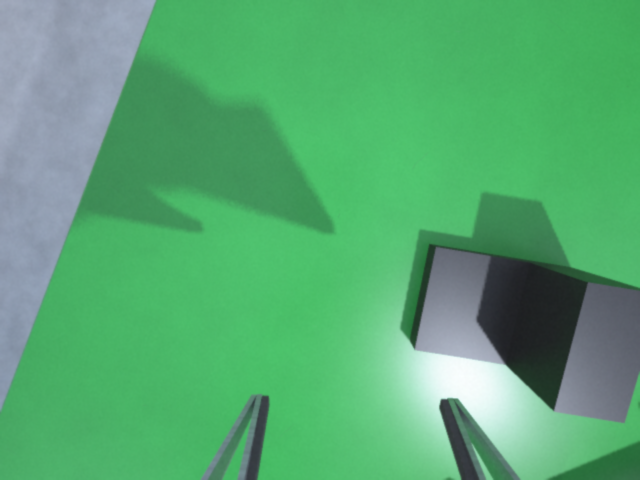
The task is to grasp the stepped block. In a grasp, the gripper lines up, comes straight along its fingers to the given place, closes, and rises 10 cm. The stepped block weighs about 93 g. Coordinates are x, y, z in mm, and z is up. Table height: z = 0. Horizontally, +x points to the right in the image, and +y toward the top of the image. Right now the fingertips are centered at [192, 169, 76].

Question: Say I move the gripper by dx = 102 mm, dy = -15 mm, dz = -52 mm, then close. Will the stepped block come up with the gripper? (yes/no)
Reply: yes

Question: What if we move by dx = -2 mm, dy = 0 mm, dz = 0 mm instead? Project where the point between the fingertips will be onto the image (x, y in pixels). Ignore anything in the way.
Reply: [349, 400]

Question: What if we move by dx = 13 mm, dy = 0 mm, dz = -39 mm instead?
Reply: [377, 349]

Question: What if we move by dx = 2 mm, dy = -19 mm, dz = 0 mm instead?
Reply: [359, 455]
